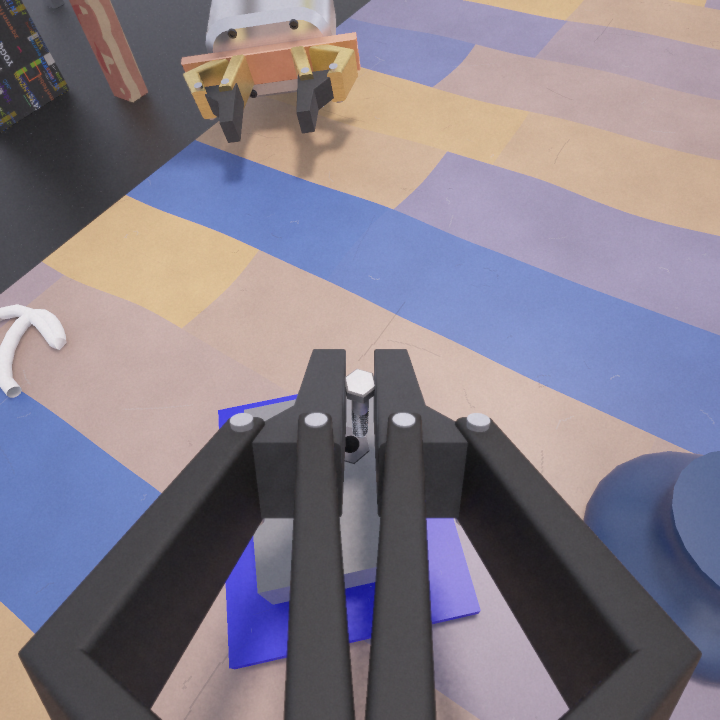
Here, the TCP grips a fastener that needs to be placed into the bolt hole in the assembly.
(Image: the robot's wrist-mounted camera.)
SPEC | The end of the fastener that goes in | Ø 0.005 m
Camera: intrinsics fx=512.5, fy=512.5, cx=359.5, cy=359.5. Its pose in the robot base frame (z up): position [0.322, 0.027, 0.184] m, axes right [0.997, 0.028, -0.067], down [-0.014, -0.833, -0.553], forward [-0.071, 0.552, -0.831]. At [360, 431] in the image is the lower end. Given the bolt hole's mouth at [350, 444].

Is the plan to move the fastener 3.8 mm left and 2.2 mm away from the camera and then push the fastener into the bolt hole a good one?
No. Tilt the fastener's top 4° left, pivoting on its lower end. Then make that move, and push it straight in.
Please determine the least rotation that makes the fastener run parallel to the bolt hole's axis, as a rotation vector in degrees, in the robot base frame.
[0, -4, 0]
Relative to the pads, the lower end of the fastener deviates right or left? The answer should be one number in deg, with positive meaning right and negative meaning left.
0
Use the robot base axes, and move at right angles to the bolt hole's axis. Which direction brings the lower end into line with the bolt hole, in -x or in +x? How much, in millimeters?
-x, 4.2 mm
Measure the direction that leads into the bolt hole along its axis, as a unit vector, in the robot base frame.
[0.00, 0.00, -1.00]
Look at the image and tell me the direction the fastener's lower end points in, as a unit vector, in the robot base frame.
[-0.07, -0.01, -1.00]
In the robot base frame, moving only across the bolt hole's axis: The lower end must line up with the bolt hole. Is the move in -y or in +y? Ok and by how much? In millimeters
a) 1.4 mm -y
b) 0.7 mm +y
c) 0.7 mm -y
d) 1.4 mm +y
d
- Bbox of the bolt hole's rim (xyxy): [340, 435, 359, 452]
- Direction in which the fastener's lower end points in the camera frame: [0.00, 0.56, 0.83]
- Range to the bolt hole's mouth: 17.1 cm
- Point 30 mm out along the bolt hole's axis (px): [341, 399]
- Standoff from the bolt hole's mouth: 12.9 mm
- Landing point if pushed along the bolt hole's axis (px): [362, 448]
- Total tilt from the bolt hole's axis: 4°
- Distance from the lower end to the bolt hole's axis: 4.4 mm
